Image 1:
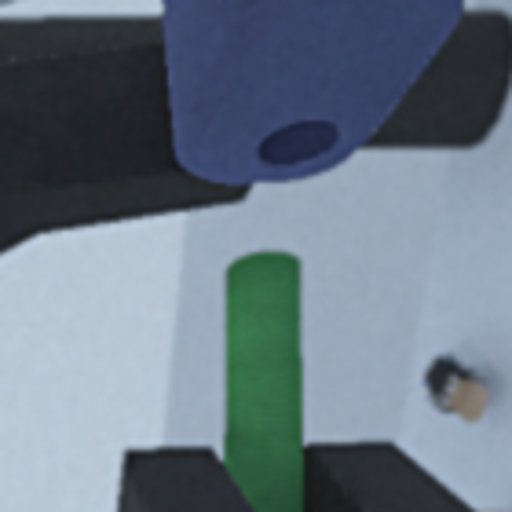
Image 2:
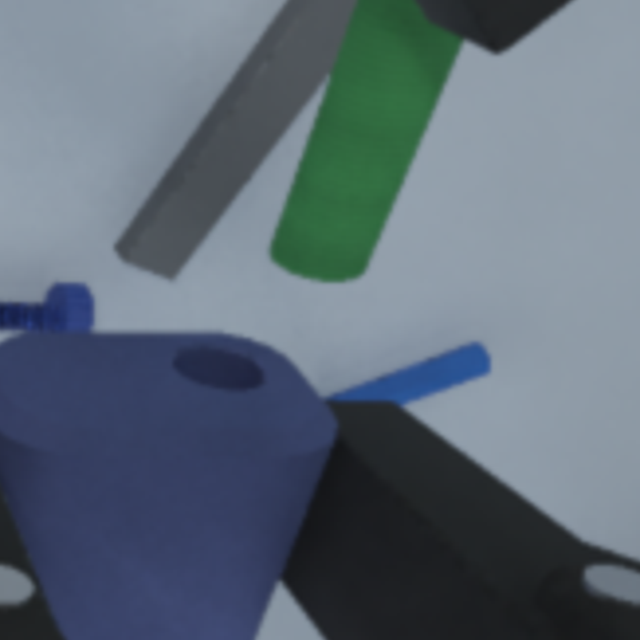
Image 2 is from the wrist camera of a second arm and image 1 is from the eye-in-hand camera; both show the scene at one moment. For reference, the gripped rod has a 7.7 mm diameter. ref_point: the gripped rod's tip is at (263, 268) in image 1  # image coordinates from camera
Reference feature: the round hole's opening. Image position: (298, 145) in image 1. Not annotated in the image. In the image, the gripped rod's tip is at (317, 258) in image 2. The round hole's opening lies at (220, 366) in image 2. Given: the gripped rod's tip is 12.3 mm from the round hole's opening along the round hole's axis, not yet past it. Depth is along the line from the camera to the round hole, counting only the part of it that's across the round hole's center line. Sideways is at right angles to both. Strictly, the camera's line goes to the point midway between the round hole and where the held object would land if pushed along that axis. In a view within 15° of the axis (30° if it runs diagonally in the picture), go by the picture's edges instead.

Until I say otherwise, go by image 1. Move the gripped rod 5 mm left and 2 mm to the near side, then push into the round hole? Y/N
No. That move goes the wrong way. Tilt the gripped rod's tail end 5° right and 3° to the far side, pivoting on its tip. Move the gripped rod 5 mm right and 2 mm to the near side. Then guide it straight in.
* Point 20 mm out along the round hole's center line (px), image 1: (318, 320)
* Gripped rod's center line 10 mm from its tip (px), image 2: (361, 143)
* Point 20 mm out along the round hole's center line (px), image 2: (285, 151)
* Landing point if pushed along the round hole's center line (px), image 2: (273, 385)
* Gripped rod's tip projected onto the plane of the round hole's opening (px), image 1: (252, 166)
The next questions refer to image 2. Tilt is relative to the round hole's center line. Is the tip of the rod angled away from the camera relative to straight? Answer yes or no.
yes
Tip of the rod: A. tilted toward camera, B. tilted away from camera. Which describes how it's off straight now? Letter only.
B
